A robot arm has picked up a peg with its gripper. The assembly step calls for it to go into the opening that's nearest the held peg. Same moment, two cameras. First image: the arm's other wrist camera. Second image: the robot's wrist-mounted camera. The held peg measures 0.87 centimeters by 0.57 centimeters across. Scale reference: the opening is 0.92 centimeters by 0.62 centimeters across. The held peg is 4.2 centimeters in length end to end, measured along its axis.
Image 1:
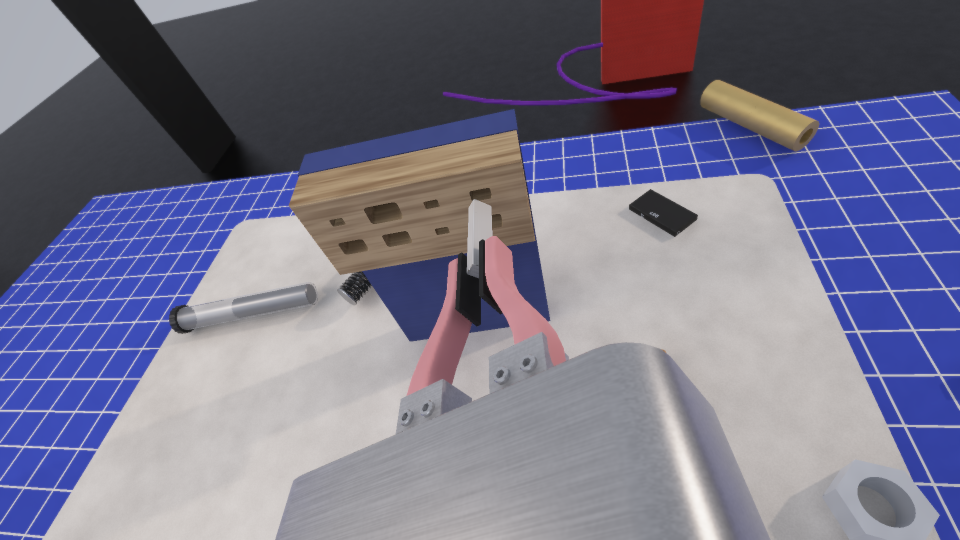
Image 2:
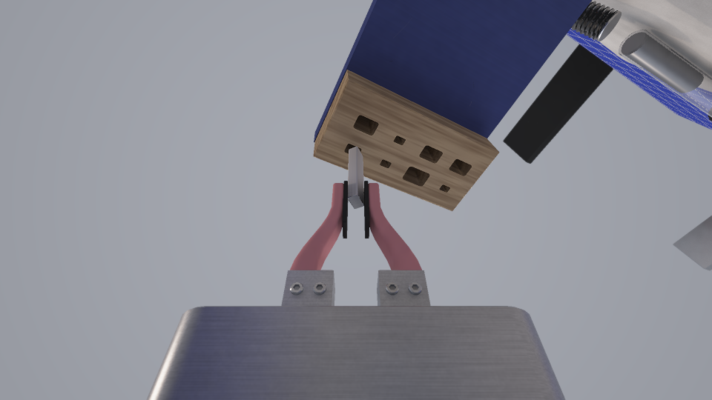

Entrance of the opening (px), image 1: (480, 194)
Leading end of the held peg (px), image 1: (480, 207)
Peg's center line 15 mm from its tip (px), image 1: (480, 228)
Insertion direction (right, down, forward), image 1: [-0.04, -0.77, 0.64]
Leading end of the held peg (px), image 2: (355, 153)
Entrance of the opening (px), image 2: (352, 150)
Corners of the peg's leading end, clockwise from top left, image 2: (348, 149), (357, 145), (363, 157), (354, 160)
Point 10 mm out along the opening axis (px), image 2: (353, 158)
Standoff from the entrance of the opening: 6 mm
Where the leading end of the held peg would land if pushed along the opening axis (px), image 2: (355, 148)
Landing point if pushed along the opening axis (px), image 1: (479, 197)
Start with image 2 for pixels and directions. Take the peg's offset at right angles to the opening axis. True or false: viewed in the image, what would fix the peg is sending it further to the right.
False
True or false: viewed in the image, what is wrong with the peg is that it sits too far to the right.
True
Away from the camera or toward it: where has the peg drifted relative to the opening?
Toward it
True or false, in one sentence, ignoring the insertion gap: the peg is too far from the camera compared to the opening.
False, it is not too far from the camera.
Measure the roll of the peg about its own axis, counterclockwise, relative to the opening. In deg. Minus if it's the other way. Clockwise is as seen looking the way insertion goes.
-39
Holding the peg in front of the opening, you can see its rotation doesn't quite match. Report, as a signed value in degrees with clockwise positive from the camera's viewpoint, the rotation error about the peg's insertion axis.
+39 degrees
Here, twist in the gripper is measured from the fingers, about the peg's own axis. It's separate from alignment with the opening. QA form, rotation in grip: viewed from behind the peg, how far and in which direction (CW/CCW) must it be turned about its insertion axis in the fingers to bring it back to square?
25° CW
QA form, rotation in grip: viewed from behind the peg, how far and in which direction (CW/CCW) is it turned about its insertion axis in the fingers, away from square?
25° CCW
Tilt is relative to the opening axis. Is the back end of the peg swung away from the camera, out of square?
Yes
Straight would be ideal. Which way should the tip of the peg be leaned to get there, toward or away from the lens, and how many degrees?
Away from the lens, 7°
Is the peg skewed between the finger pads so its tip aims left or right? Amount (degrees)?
0°
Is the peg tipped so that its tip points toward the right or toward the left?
Its tip points toward the right.
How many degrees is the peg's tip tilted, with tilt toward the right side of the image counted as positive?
4°
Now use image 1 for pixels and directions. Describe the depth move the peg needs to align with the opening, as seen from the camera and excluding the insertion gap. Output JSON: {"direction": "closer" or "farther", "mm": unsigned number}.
{"direction": "closer", "mm": 2}
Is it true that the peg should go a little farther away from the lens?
No
